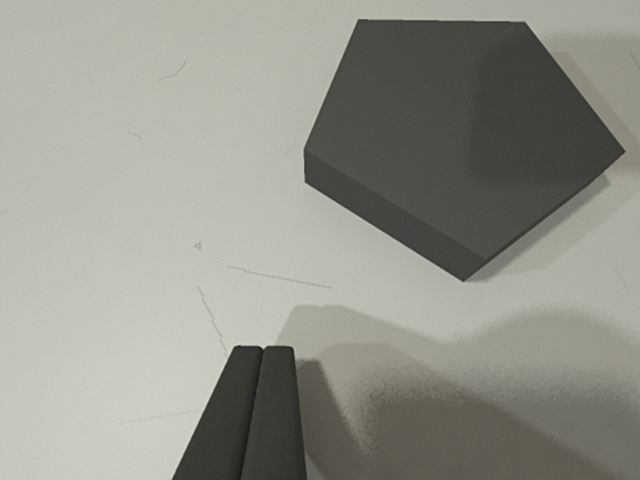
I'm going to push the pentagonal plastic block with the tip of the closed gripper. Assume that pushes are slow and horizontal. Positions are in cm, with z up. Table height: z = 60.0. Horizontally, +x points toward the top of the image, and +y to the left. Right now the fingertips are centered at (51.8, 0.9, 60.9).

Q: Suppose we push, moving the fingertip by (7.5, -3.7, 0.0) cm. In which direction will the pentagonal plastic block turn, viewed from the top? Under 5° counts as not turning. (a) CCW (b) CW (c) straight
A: b
